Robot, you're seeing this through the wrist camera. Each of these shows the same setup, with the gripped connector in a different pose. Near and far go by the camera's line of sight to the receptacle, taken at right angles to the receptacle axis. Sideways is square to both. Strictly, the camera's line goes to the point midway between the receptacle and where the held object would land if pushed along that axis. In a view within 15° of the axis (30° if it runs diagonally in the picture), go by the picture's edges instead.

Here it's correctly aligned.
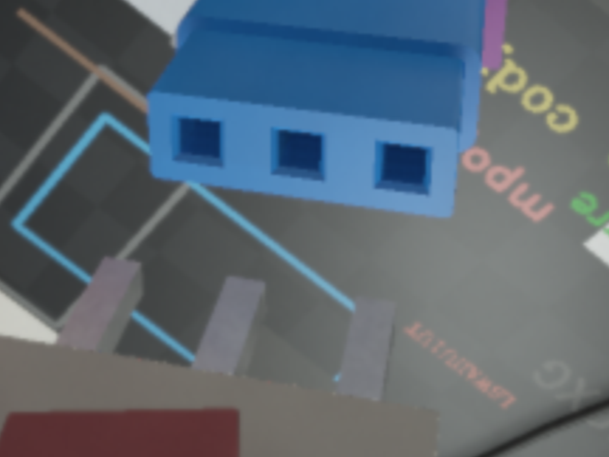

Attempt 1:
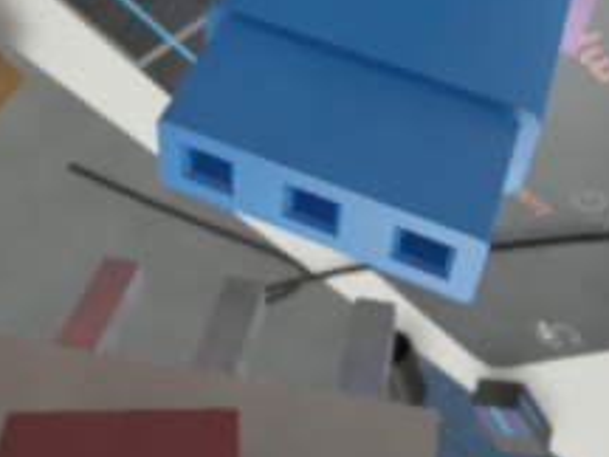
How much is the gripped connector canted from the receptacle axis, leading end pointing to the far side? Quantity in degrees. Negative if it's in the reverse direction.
20
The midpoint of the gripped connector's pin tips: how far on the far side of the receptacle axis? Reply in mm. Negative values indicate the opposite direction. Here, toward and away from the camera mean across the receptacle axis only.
-2.6
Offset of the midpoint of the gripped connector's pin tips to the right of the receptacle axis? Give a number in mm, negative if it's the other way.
-2.3

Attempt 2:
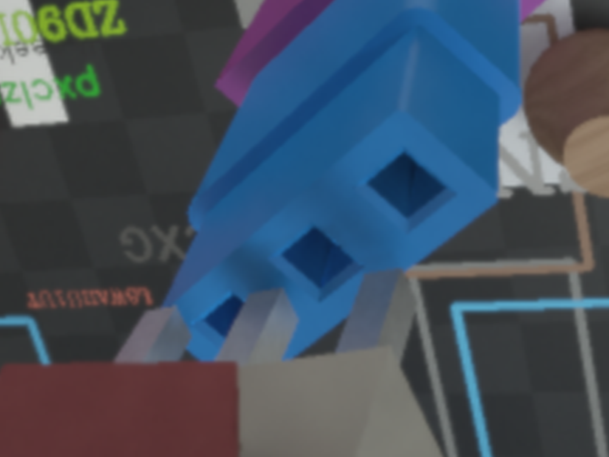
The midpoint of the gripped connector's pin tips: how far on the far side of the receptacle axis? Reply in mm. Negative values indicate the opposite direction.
4.9
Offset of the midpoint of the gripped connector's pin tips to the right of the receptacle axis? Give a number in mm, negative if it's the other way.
-2.5

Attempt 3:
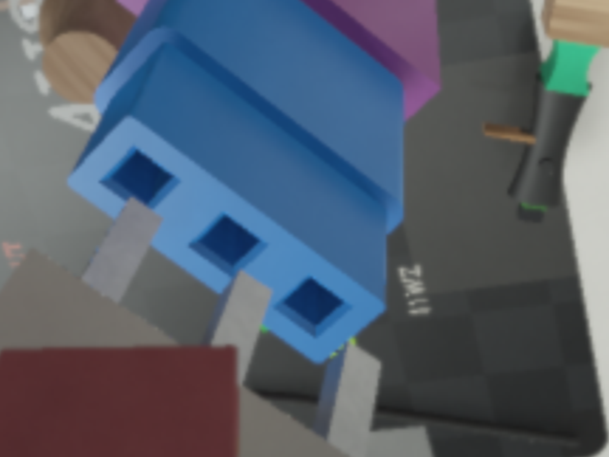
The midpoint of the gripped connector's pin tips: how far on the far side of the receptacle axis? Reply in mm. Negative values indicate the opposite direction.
-7.3
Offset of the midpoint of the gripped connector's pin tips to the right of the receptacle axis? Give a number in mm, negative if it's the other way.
2.9

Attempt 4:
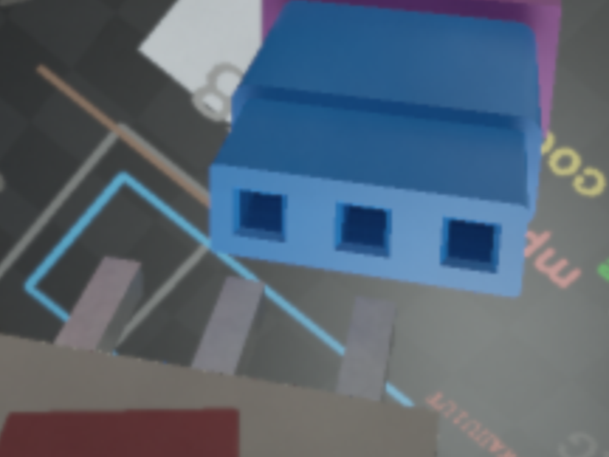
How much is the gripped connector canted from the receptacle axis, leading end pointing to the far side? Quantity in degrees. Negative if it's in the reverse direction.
-3
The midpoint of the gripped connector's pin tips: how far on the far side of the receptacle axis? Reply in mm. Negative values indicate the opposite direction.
-4.0
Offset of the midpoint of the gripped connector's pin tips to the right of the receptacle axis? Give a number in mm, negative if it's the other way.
-9.3

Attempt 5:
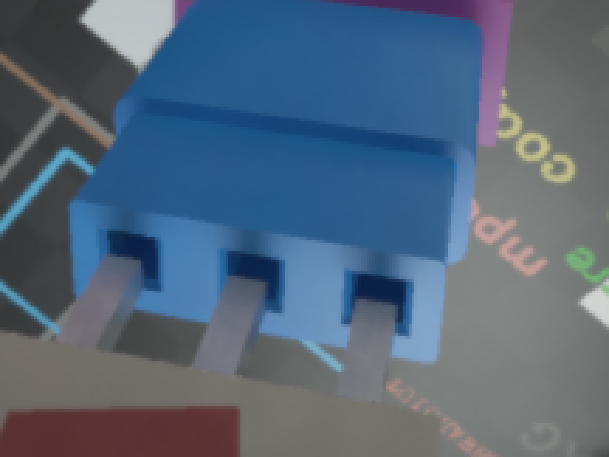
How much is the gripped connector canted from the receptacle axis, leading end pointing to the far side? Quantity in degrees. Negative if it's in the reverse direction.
0
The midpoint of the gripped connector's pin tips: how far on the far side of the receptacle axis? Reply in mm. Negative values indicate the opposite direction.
0.0
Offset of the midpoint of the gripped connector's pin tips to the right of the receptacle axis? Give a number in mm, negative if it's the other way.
0.1

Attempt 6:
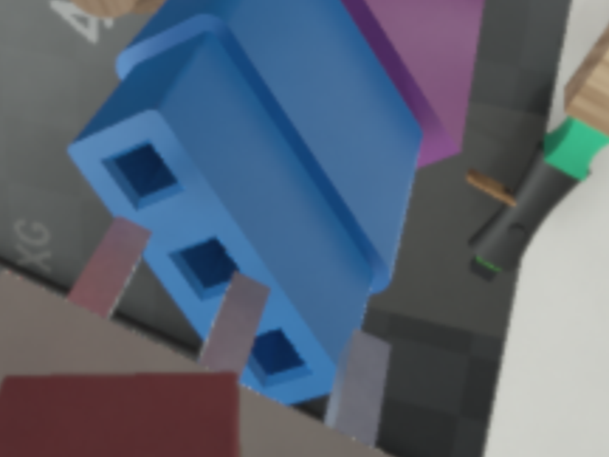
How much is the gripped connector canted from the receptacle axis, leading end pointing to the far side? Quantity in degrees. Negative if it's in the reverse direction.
2
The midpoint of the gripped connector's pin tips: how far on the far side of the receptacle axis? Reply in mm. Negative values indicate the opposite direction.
-5.1
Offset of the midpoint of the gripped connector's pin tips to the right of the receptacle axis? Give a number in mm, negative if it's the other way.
4.2

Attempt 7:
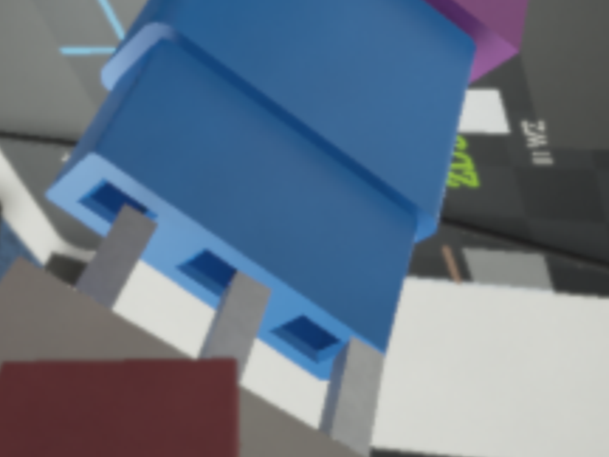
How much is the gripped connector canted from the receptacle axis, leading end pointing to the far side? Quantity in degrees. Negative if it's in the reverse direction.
18
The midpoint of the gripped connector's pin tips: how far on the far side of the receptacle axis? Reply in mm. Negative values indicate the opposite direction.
-5.6
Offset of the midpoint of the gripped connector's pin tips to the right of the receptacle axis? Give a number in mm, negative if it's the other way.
3.3
